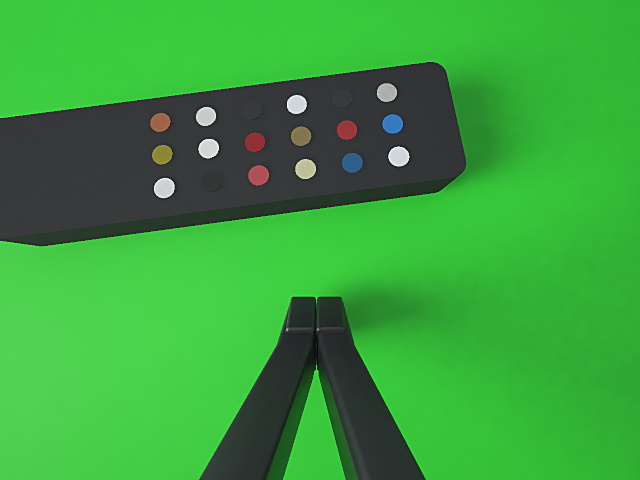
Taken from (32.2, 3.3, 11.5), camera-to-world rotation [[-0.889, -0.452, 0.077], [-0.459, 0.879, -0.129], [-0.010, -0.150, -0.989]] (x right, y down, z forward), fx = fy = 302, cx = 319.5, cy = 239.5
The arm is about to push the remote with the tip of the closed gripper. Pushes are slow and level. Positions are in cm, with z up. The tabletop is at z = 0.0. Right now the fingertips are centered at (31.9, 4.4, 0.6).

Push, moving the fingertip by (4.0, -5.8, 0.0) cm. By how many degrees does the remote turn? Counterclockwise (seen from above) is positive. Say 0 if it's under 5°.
24

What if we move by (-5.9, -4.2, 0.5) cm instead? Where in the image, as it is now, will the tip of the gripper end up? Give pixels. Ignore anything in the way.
(527, 287)
